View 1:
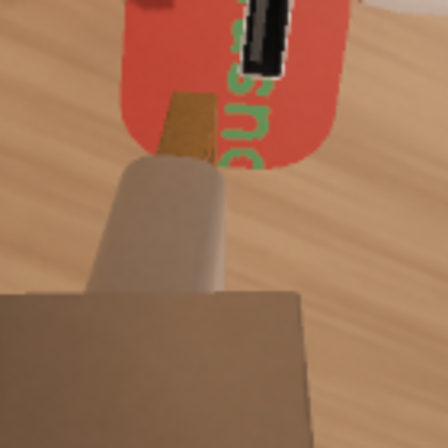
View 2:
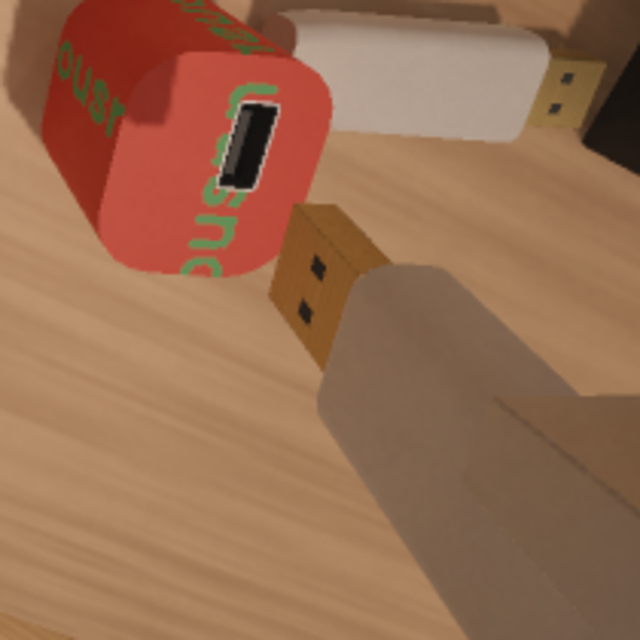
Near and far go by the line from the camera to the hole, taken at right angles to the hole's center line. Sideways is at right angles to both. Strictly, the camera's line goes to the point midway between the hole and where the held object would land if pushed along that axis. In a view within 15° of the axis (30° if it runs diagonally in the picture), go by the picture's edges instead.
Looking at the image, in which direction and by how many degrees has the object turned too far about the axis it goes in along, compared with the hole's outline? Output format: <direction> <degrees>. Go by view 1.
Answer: counterclockwise 3.9
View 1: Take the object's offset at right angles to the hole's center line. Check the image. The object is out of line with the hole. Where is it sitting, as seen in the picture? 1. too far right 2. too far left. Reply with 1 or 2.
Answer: 2
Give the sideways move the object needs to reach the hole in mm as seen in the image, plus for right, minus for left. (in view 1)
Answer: +7 mm
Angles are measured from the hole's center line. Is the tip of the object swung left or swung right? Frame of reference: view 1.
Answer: It's swung right.
